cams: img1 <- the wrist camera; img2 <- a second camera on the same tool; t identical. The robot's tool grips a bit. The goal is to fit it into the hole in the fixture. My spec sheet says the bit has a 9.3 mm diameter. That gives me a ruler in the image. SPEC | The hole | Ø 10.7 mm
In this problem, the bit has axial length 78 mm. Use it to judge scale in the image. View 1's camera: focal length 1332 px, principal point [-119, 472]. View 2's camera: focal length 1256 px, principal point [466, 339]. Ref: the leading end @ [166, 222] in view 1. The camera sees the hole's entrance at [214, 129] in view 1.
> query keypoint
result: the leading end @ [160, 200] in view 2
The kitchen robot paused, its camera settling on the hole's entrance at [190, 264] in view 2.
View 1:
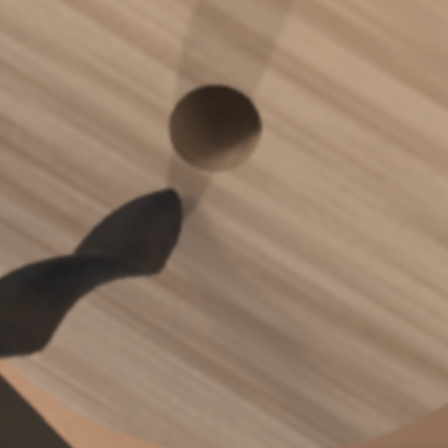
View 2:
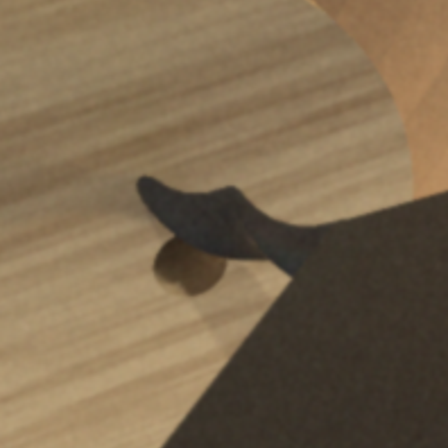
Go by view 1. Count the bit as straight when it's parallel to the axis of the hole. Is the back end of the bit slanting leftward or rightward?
It slants leftward.
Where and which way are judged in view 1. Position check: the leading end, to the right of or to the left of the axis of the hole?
left
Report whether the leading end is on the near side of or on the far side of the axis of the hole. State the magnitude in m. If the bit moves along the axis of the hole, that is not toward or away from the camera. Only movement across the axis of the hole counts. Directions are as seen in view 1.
0.0123 m to the far side
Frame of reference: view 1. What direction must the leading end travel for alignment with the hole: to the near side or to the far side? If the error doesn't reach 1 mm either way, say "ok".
near side
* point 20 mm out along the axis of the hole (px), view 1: [184, 203]
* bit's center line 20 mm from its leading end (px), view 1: [70, 283]
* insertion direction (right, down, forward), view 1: [0.34, -0.58, 0.74]
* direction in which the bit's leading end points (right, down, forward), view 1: [0.67, -0.45, 0.58]
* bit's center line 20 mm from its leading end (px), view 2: [247, 228]
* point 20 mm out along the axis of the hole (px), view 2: [233, 338]
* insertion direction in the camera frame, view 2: [-0.44, -0.52, 0.73]
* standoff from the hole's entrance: 0.0019 m
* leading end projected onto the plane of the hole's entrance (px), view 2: [156, 194]
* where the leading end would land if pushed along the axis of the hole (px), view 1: [169, 216]
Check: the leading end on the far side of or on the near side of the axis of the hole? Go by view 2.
near side
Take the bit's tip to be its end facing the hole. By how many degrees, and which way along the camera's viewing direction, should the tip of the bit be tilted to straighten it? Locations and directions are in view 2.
5.1° toward the camera
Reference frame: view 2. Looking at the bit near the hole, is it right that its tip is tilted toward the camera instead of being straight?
No
